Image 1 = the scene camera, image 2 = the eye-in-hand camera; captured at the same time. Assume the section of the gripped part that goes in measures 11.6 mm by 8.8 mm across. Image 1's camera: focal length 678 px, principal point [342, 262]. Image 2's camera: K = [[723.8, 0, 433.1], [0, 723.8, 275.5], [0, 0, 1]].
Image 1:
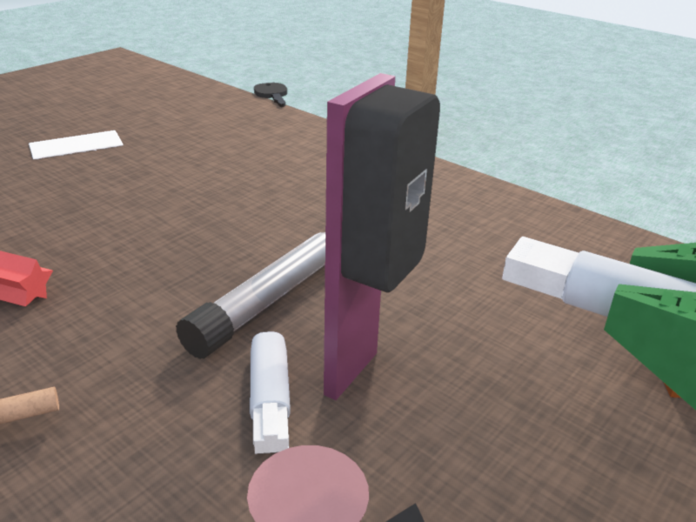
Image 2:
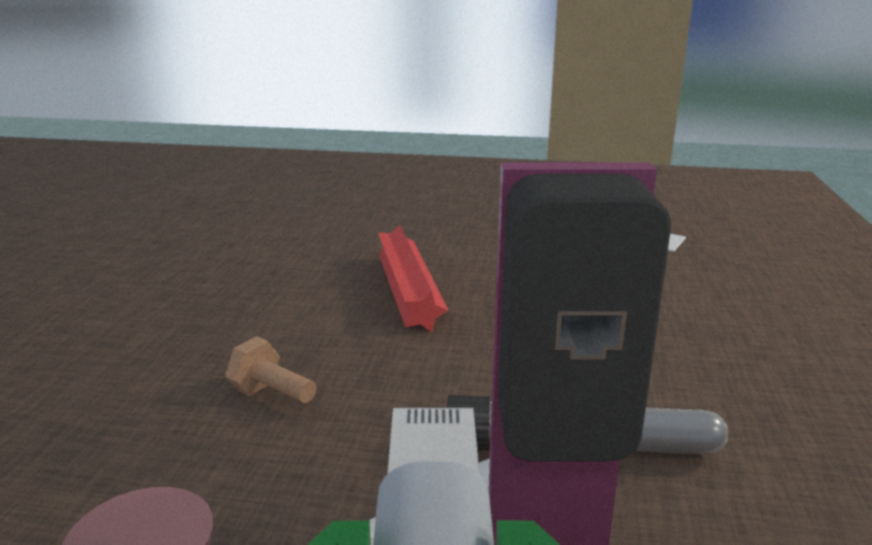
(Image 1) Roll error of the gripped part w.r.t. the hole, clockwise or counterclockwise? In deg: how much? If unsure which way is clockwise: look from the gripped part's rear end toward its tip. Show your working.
Across its tip, its midline runs from [509, 272] to [514, 242]
Matched to the hole, that would run from [509, 272] to [514, 242]
So it's rolled about 0°
Final answer: 0°
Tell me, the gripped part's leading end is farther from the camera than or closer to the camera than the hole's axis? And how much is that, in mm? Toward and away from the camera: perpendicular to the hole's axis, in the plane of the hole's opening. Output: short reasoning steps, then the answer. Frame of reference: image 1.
Image 1: tip at [511, 257], hole at [416, 189]
Image 2: tip at [433, 426], hole at [590, 330]
Let g be the gap along the axis, d the offset away from image 1's camera, and s the offset downward in image 1
s ≈ 10.7 mm
In image 1 it looks 27.7 mm out along the axis: 0.93 g + 0.36 d - 0.01 s = 27.7
In image 2 it looks -26.5 mm across the axis (right is positive): 0.58 d - 0.82 s = -26.5
Solving: g = 41.7 mm, d = -30.6 mm
Final answer: 30.6 mm closer
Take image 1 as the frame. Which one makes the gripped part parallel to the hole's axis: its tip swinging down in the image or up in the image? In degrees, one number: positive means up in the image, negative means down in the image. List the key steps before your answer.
Tip at [511, 257]
20 mm back along its center line: [592, 282]
If it were straight, that would be at [592, 282]
The difference has a component of 0.1 px down in the image
At about 4.22 px/mm, that's 0.1 / 4.22 = 0.0 mm
Its rear end leans asin(0.0 / 20) = 0° that way
Final answer: 0
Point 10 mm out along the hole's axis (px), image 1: [445, 197]
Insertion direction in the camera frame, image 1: [-0.86, -0.30, 0.42]
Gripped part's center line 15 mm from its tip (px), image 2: [433, 495]
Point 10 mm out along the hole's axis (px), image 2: [600, 355]
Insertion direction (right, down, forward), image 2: [0.00, -0.40, 0.92]
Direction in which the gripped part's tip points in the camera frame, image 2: [0.00, -0.40, 0.91]
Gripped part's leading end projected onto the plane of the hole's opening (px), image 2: [433, 303]
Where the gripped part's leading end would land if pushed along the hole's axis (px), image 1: [367, 212]
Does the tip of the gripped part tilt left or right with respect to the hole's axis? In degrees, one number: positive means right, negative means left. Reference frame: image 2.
0
